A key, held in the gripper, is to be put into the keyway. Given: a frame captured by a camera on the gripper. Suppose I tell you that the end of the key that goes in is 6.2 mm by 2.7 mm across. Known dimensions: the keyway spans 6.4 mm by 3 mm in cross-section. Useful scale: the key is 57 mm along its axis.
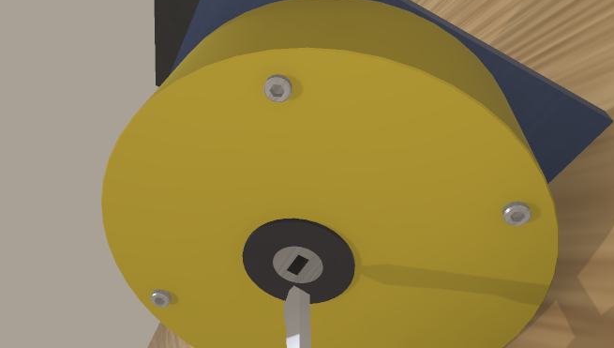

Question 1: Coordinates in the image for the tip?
(296, 290)

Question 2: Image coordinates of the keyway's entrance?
(297, 265)

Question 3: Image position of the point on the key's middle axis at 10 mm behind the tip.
(296, 326)

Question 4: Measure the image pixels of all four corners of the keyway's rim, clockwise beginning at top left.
(298, 254), (309, 259), (297, 275), (286, 270)

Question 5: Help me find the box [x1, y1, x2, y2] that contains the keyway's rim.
[286, 254, 309, 275]

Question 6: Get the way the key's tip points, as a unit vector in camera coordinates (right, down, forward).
[0.00, -0.41, 0.91]

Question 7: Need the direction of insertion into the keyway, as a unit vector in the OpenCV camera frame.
[0.14, -0.49, 0.86]

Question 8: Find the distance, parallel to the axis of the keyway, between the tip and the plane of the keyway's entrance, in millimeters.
8 mm

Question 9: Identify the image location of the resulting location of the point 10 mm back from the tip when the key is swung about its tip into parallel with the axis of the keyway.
(289, 329)

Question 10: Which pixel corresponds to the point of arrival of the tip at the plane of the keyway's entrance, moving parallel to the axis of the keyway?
(301, 263)

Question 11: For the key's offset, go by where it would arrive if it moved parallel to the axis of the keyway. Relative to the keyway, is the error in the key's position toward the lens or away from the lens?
Toward the lens

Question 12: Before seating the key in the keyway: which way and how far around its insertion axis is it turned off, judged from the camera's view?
clockwise 8°

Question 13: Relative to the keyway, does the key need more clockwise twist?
No.

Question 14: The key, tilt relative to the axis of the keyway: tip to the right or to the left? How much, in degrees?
7 deg left

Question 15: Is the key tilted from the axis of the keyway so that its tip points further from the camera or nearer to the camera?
Further

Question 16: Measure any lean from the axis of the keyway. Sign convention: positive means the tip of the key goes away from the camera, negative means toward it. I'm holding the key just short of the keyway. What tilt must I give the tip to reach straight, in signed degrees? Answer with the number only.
-7

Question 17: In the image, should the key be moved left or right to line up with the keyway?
Left

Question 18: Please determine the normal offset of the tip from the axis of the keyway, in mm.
1
